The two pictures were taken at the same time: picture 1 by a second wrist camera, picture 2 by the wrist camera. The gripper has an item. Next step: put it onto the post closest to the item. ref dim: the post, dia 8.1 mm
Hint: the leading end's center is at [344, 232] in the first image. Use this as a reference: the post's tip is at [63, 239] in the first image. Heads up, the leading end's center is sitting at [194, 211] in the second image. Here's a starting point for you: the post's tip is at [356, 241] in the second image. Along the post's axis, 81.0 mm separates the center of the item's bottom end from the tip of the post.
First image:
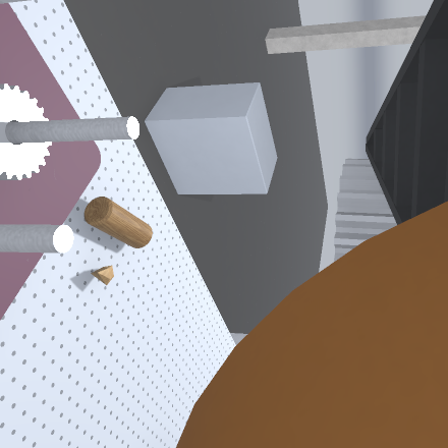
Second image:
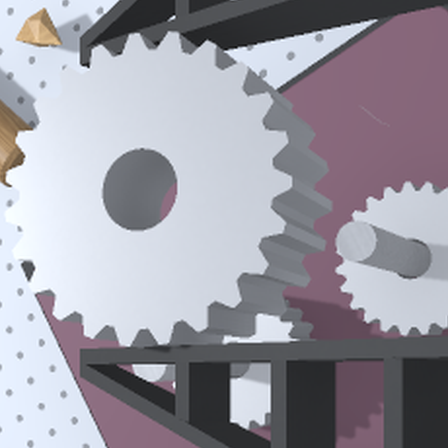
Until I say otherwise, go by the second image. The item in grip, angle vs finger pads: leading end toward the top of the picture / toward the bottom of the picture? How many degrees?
0°

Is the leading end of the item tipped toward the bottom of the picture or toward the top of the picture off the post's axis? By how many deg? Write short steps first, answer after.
Leading end at [194, 211]
10 mm back along its center line: [164, 199]
If it were straight, that would be at [162, 202]
The difference has a component of 3.5 px toward the top of the picture
At about 8.22 px/mm, that's 3.5 / 8.22 = 0.4 mm
Its tail end leans asin(0.4 / 10) = 2° that way, so its leading end points toward the bottom of the picture
=> 2° down
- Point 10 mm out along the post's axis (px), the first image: [94, 239]
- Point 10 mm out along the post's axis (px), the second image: [342, 236]
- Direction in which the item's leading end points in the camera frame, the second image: [0.43, 0.00, 0.90]
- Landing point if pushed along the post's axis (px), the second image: [355, 255]
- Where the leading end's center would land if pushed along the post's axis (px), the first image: [61, 229]
